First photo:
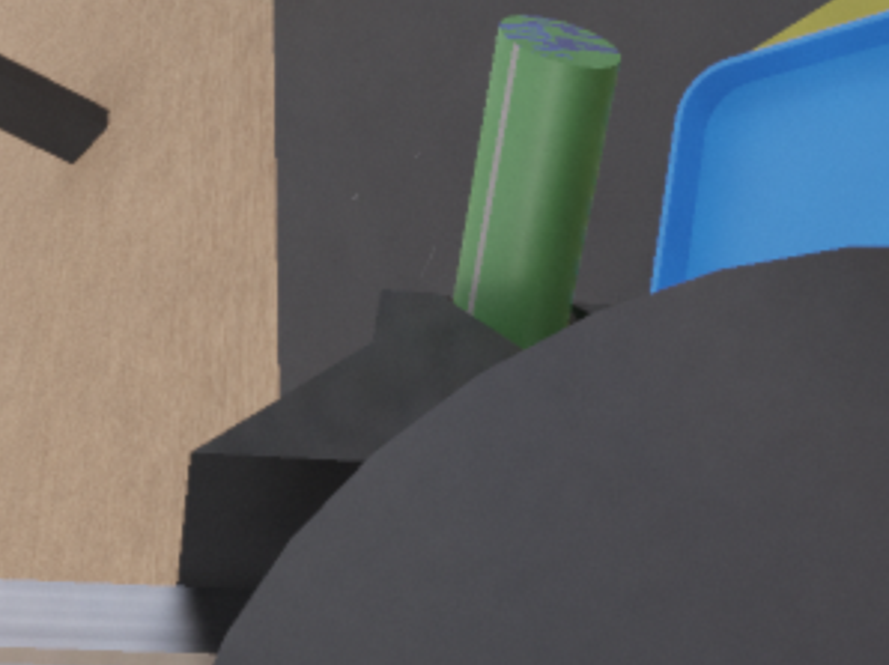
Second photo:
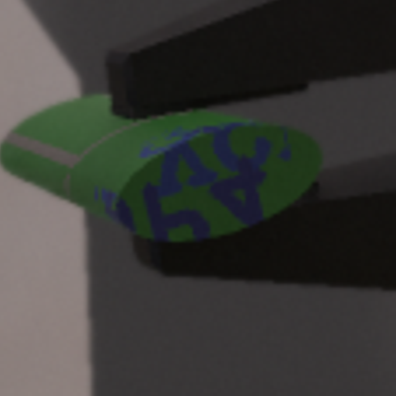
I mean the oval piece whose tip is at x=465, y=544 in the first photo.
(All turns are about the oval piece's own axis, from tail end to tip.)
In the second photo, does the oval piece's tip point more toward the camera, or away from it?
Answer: toward
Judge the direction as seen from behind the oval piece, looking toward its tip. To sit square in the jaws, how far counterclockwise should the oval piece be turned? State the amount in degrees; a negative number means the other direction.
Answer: 6
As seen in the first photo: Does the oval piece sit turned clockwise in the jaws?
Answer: yes
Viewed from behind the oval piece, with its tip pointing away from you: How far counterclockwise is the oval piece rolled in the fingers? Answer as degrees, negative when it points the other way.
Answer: -6
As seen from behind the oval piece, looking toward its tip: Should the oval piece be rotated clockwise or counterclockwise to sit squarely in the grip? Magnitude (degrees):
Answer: counterclockwise, 6 degrees
